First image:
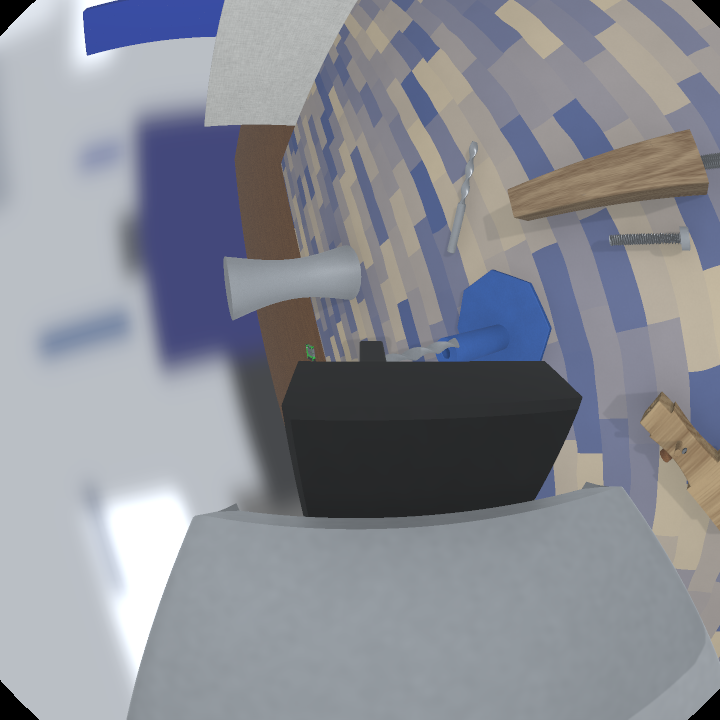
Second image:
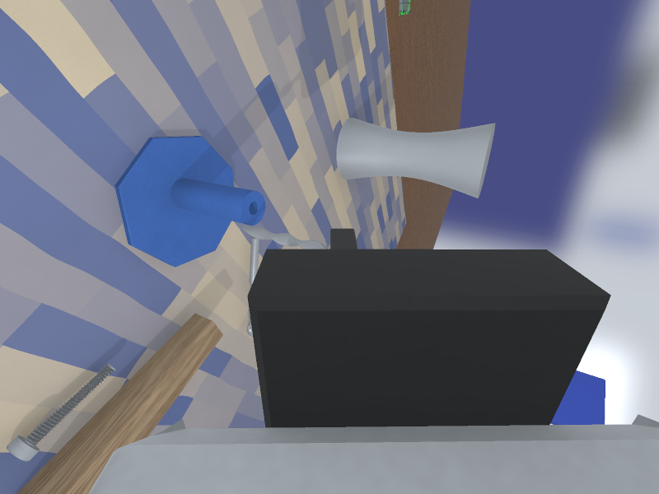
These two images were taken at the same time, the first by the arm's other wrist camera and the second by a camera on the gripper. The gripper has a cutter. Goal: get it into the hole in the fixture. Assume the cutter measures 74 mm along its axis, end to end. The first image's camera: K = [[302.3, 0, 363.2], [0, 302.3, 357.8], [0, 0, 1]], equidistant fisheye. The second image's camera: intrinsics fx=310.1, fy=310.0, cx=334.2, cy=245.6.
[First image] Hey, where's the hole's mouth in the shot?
(445,353)
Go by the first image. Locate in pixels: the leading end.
(456,342)
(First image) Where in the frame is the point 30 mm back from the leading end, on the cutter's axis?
(405,356)
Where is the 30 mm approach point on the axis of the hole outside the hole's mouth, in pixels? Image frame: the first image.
(395,367)
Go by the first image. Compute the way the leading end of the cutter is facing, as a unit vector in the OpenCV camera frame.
[0.86, -0.21, 0.46]
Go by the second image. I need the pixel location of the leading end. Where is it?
(246,229)
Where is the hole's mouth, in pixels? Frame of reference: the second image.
(254,208)
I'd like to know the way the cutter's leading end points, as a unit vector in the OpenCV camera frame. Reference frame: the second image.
[-0.88, -0.21, 0.42]
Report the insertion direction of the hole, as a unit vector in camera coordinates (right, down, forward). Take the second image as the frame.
[-0.88, -0.21, 0.42]
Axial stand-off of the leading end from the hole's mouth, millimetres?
0.2 mm
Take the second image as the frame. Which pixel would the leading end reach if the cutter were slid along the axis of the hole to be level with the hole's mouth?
(246,229)
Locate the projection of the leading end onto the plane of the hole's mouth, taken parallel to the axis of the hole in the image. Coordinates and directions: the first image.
(456,342)
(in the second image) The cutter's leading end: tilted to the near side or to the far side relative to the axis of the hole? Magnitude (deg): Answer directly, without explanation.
0°
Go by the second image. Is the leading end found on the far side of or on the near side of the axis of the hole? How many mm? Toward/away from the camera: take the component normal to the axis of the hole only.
Near side, 1.8 mm
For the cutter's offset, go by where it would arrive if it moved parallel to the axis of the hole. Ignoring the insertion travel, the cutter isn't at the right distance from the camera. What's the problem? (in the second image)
It's too close to the camera.
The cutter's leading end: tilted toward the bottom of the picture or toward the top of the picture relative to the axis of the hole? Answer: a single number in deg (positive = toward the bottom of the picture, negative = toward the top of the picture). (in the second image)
0
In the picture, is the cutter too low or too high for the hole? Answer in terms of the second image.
It's too low in the picture.
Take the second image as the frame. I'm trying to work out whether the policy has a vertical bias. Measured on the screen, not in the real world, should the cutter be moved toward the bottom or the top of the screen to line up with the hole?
Top
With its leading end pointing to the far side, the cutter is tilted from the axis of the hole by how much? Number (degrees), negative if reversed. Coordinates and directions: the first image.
0
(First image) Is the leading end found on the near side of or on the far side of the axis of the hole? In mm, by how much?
Near side, 9.1 mm
